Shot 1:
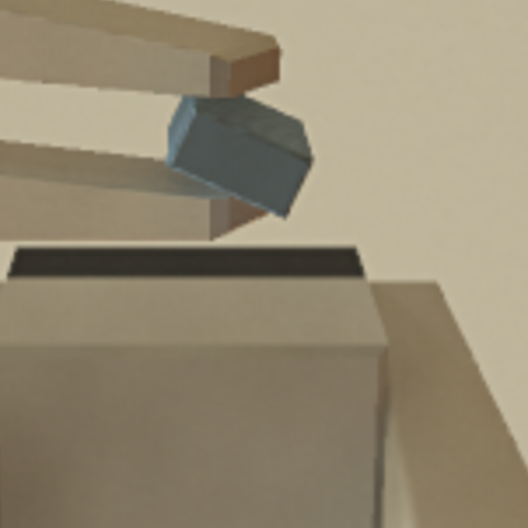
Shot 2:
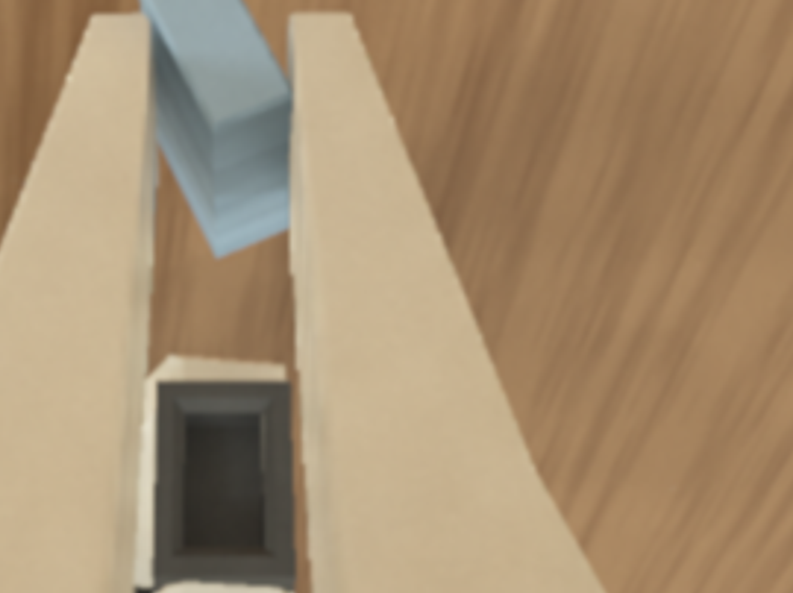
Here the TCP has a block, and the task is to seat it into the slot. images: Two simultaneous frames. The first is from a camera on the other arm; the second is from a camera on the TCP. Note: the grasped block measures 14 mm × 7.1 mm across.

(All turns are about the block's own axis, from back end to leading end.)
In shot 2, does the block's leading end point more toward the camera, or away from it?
Away

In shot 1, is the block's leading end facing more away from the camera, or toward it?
Toward

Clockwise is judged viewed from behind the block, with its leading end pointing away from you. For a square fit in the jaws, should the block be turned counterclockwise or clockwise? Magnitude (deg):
Clockwise, 25 degrees
